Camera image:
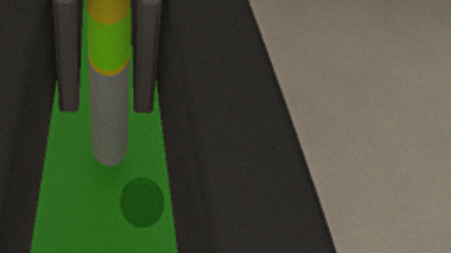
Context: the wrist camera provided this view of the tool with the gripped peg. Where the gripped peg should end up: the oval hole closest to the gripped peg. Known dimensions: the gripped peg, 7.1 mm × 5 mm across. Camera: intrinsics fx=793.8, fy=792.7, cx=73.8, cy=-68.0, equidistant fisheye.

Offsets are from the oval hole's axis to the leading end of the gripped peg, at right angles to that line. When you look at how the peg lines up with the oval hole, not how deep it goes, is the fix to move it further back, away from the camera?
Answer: No
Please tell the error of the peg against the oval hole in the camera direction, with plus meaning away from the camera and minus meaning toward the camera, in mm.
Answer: +8 mm
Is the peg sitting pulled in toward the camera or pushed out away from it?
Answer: Pushed out away from the camera, 8 mm.
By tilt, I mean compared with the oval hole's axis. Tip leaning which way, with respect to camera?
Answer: Away from the camera.
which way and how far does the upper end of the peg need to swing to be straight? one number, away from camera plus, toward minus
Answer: +3°
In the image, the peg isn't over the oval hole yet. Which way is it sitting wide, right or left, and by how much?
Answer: Left, 5 mm
